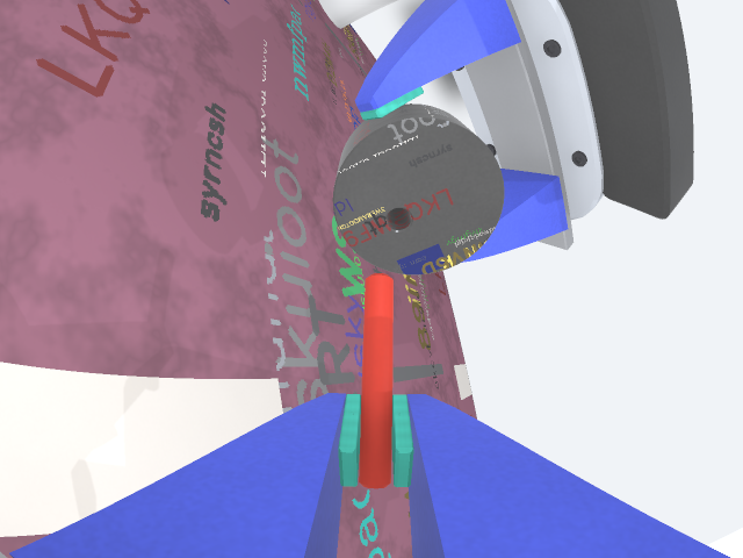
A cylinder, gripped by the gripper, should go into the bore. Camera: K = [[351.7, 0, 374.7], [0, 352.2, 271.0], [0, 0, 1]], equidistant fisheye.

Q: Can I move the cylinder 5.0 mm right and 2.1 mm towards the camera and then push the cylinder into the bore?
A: Not yet. Tilt the cylinder's back end 6° right and 29° towards the camera, pivoting on its tip. Then make that move, and slide it straight in.
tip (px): (379, 277)
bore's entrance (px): (398, 220)
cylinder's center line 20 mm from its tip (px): (377, 390)
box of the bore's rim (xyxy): [386, 208, 411, 231]
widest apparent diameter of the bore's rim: 25 px
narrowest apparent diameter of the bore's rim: 22 px
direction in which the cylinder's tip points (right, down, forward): [0.02, -0.91, 0.42]
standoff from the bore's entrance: 16.7 mm
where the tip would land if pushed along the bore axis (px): (376, 231)
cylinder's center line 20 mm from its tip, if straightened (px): (383, 365)
